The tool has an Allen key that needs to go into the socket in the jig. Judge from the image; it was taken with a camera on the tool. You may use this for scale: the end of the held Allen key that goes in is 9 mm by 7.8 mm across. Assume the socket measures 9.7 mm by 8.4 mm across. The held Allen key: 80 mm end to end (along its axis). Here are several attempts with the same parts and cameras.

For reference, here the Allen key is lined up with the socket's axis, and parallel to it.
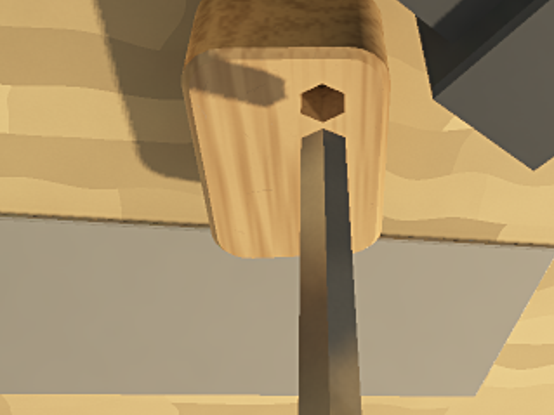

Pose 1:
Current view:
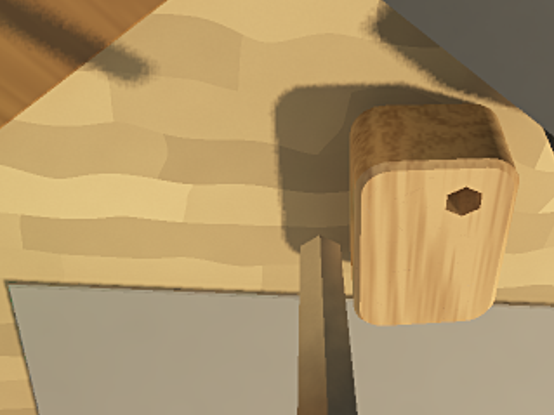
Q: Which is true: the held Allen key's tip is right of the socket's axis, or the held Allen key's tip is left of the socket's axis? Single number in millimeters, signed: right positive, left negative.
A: -32.2
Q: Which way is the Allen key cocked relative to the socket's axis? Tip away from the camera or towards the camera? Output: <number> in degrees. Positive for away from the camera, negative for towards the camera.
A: 20
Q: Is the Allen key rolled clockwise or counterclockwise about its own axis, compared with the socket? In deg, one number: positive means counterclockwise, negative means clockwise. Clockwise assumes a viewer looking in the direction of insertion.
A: 0
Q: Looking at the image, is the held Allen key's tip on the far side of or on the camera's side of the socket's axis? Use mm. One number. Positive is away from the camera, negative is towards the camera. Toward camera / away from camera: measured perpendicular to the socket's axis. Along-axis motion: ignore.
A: -13.3
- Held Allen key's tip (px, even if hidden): (320, 254)
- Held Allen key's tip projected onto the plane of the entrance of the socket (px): (319, 179)

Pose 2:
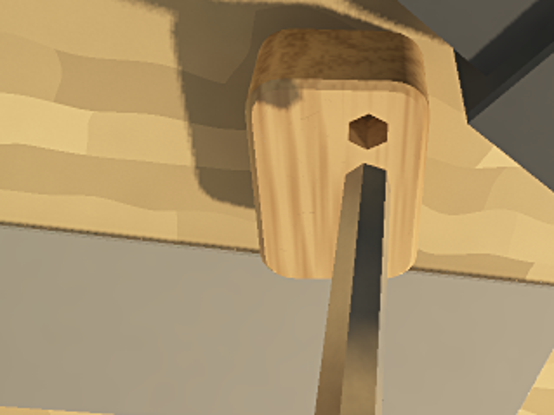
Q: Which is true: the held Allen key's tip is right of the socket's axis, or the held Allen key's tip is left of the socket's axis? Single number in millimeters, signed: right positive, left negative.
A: 0.0
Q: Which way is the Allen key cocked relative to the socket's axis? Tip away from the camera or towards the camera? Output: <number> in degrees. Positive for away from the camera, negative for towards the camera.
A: 3
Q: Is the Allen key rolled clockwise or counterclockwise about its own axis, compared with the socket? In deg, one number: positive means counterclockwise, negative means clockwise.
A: 12
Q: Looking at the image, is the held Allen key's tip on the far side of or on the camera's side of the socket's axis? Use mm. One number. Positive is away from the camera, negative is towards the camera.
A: -3.3
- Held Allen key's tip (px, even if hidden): (368, 180)
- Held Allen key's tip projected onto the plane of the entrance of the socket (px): (368, 119)

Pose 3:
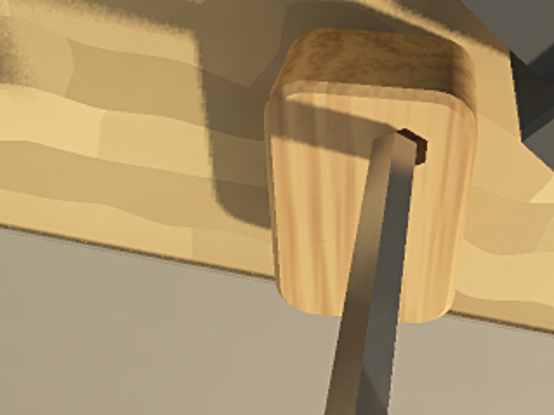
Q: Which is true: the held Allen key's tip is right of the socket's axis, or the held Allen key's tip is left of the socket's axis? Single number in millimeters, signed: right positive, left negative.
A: -1.6
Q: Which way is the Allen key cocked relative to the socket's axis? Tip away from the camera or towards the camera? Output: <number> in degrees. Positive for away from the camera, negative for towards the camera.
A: -7
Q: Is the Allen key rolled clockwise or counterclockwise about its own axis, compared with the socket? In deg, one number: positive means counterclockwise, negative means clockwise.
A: 0
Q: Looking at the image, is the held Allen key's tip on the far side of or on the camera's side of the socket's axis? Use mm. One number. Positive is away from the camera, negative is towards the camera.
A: -0.5
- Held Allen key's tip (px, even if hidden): (394, 148)
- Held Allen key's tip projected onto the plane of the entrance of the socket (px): (394, 146)

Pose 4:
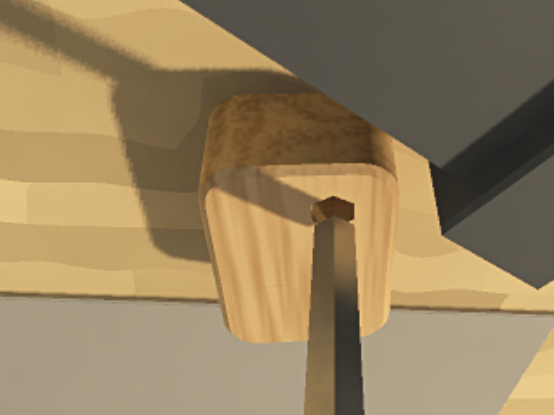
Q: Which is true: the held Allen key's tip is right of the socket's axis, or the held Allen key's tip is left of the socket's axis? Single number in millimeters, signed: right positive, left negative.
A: 0.1
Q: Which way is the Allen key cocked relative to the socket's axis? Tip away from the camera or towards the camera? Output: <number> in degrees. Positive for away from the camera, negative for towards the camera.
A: 20
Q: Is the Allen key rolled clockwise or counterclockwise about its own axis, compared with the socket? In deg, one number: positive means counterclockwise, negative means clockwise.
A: 0
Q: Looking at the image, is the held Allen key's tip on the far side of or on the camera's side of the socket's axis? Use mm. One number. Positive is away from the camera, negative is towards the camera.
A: 1.9
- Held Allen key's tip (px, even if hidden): (334, 233)
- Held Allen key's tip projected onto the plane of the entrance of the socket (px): (334, 218)

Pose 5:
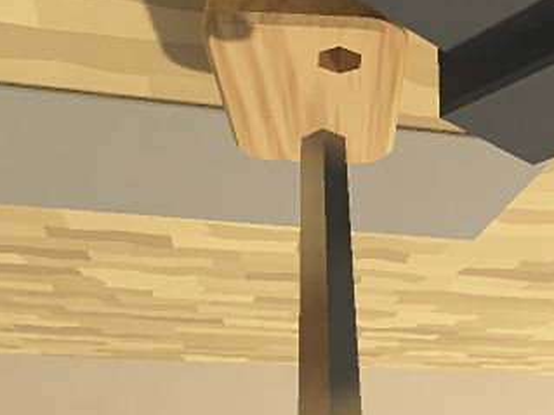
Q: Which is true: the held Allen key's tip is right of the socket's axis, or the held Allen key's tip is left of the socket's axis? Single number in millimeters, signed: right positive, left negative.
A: -2.1
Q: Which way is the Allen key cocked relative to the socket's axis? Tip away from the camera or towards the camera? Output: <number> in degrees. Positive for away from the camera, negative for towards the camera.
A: 21
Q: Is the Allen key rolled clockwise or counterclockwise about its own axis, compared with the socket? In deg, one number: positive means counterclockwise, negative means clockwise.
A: 0
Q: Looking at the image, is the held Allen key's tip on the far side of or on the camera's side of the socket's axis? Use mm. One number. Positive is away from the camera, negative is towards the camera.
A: -1.7
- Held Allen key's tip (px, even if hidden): (323, 144)
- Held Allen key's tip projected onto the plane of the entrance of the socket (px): (328, 54)

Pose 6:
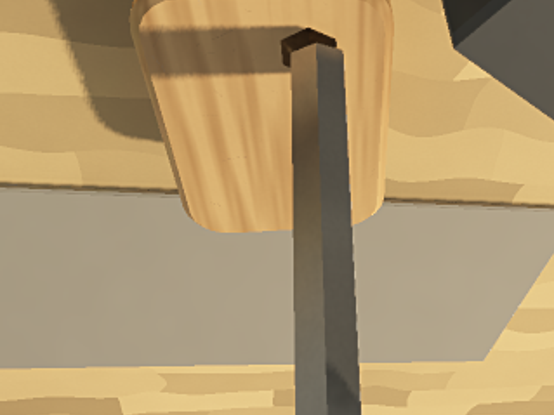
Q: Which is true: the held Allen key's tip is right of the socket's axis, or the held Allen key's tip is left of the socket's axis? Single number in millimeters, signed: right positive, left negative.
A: 1.3
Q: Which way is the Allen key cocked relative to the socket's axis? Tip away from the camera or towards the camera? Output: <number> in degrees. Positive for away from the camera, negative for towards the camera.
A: -17
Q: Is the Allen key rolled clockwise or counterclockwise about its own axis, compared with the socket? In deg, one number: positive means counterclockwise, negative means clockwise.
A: 3
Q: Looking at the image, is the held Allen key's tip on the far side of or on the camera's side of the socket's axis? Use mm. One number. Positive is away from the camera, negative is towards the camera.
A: -0.1
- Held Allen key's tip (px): (318, 56)
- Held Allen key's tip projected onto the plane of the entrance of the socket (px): (317, 51)

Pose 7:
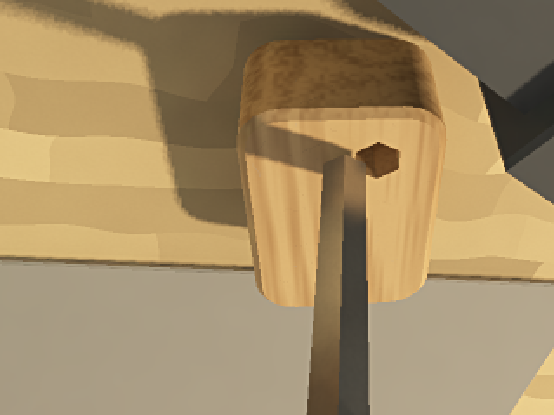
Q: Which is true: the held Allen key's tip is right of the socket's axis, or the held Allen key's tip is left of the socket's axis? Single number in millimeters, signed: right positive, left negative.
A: -6.3
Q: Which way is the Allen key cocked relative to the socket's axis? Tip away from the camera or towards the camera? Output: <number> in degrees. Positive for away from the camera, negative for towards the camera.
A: 6
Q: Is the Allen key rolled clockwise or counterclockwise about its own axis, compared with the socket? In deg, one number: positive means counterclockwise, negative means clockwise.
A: 0
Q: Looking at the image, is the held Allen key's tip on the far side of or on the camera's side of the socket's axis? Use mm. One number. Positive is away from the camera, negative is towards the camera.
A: -0.2
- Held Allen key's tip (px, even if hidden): (344, 171)
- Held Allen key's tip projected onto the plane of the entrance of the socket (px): (344, 163)
